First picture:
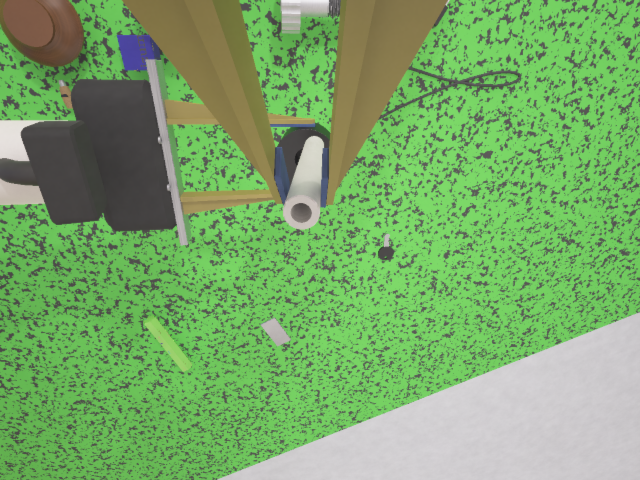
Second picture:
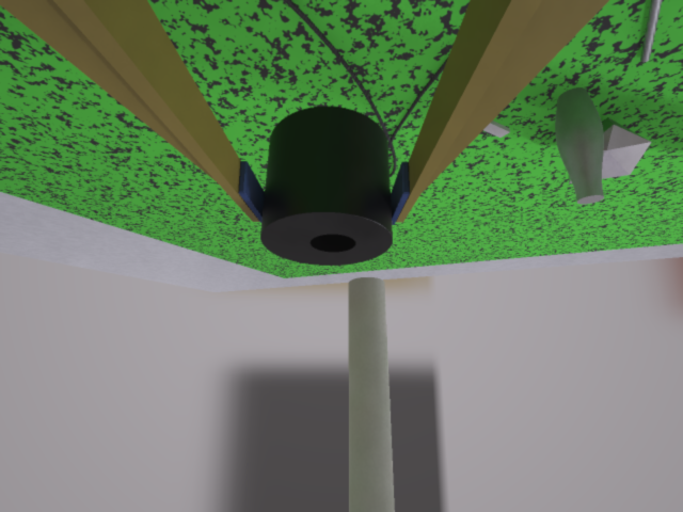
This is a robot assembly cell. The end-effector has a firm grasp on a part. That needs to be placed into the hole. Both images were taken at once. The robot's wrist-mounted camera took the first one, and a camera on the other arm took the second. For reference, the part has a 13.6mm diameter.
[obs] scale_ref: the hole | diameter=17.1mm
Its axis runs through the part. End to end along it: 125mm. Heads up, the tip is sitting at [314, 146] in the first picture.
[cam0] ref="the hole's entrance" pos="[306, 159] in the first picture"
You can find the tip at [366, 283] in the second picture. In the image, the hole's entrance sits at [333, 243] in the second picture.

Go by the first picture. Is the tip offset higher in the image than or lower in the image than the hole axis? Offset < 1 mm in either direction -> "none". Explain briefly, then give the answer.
Tip at [314, 146], hole at [306, 159]
Gap along the axis ≈ 13.3 mm
Pushed straight in, it lands at [314, 142]
Its miss has a component of 17.1 px up in the image
Scale that way ≈ 1.36 px/mm
Offset = 17.1 / 1.36 = 12.6 mm
So: higher
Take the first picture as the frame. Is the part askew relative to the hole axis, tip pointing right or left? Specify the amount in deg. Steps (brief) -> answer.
Tip at [314, 146]
50 mm back along its center line: [310, 163]
If it were straight, that would be at [312, 163]
The difference has a component of 1.8 px left
At about 1.77 px/mm, that's 1.8 / 1.77 = 1.0 mm
Its tail end leans asin(1.0 / 50) = 1° that way, so its tip points right
So: right, 1°
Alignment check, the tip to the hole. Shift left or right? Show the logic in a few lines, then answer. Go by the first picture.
Tip at [314, 146], hole at [306, 159]
Gap along the axis ≈ 13.3 mm
Pushed straight in, it lands at [314, 142]
Its miss has a component of 8.8 px right
Scale that way ≈ 1.35 px/mm
Offset = 8.8 / 1.35 = 6.5 mm
So: left
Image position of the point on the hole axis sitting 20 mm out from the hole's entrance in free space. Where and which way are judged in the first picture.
[304, 166]
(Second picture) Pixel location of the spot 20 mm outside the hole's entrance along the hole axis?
[332, 295]
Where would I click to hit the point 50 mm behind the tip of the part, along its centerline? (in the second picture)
[369, 430]
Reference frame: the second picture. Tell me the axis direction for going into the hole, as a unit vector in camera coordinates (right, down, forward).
[0.01, -0.93, 0.36]
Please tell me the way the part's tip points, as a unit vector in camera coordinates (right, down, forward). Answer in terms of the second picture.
[0.01, -0.92, 0.38]
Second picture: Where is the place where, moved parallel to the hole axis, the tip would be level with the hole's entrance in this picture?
[365, 250]
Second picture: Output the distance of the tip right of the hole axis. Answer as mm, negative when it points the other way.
12.5
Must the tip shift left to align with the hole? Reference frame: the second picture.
yes
